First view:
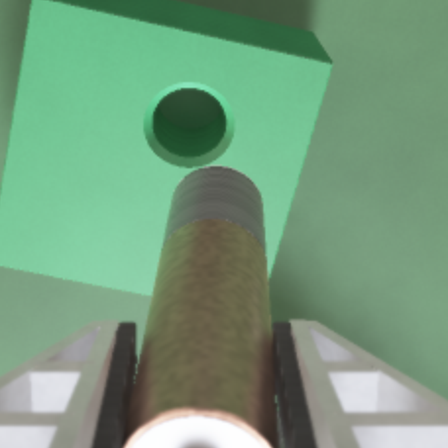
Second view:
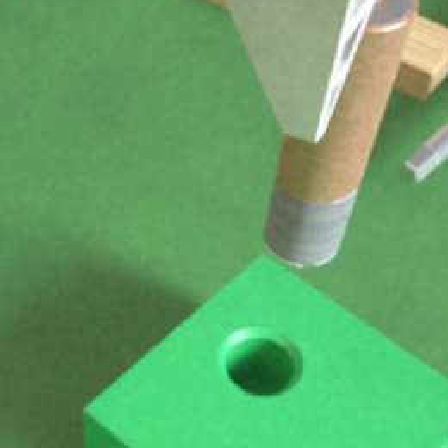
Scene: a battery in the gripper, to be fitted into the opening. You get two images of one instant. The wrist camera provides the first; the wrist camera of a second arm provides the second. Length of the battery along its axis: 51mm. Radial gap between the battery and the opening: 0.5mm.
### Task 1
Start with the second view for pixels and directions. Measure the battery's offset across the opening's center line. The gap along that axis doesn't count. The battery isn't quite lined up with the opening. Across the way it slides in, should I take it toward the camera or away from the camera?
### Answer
toward

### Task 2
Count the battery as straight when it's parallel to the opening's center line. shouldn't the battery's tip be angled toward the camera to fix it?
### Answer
yes

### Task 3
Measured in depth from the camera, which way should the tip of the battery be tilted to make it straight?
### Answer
Toward the camera

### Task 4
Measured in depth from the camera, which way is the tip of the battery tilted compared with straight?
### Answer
Away from the camera

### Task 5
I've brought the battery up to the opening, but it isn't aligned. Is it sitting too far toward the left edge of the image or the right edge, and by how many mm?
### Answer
The right edge, 1.4 mm

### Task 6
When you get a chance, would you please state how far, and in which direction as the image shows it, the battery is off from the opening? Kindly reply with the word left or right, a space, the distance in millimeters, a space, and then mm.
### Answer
right 1.4 mm
